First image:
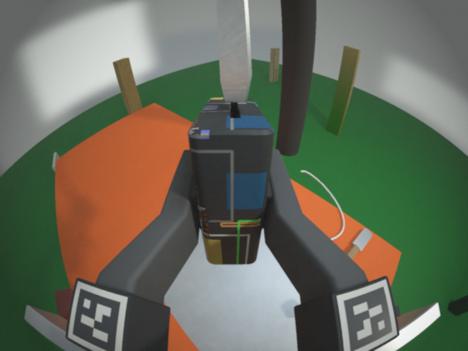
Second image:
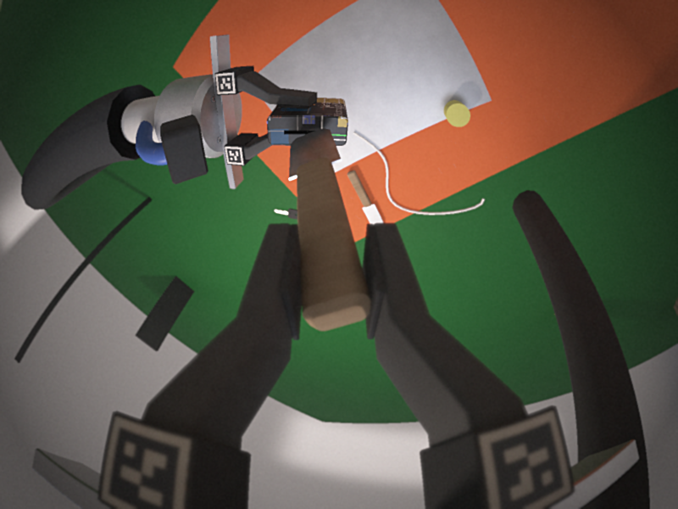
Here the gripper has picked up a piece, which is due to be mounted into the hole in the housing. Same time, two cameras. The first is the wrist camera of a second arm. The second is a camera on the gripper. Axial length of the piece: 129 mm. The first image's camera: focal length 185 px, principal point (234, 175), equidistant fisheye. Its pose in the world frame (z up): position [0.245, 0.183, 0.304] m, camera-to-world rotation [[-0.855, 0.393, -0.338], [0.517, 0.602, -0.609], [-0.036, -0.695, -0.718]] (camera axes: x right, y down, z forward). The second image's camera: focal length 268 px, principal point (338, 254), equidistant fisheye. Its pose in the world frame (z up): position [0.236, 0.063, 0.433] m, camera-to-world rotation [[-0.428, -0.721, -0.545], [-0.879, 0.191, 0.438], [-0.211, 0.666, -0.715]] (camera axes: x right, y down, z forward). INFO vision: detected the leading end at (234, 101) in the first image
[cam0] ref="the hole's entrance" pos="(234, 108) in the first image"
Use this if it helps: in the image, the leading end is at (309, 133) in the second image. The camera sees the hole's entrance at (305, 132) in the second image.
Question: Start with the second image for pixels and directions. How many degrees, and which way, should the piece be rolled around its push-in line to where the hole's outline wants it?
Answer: 21° clockwise.
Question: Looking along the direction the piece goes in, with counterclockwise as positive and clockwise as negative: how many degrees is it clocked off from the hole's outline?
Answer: 21°
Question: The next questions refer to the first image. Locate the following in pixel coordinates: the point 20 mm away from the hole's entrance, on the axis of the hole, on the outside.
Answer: (234, 47)
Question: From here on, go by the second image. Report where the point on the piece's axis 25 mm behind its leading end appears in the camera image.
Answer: (311, 147)
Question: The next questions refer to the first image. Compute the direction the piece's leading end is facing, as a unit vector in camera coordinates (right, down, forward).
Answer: [0.05, 0.90, 0.43]
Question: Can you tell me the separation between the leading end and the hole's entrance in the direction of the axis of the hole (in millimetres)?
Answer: 1.6
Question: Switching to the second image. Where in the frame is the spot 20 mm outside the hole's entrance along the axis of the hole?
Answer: (302, 144)
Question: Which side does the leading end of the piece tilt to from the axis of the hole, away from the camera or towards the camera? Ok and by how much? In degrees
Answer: 4 degrees away
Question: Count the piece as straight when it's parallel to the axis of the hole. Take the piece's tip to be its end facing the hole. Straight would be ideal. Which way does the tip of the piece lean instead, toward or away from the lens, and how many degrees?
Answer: Away from the lens, 4°
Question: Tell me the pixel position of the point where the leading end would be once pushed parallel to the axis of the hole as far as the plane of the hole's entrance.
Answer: (309, 132)
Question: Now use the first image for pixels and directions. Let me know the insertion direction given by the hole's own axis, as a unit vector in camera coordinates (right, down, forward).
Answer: [-0.01, 0.85, 0.53]
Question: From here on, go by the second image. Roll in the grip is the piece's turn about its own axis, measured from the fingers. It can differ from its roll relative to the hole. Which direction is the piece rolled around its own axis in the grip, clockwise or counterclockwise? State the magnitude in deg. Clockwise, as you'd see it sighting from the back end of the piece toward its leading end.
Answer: 18 degrees counterclockwise
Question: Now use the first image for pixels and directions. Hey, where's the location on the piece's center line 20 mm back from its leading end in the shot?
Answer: (231, 45)
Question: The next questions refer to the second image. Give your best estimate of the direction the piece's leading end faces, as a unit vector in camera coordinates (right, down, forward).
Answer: [-0.14, -0.69, 0.71]
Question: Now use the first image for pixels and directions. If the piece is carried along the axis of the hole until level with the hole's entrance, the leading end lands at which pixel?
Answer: (234, 106)
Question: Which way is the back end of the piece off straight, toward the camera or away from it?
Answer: Away from the camera, by 7°.
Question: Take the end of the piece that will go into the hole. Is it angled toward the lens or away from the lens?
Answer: Toward the lens
